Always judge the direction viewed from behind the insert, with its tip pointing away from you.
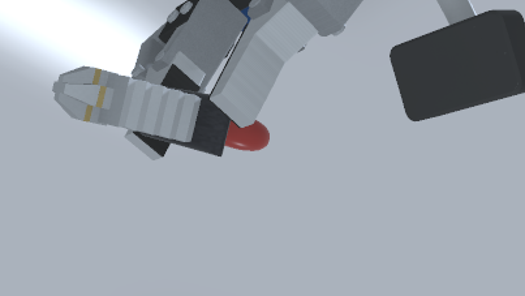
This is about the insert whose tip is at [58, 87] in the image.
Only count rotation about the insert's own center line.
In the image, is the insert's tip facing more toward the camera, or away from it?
Toward

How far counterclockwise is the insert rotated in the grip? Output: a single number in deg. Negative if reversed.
+21.7
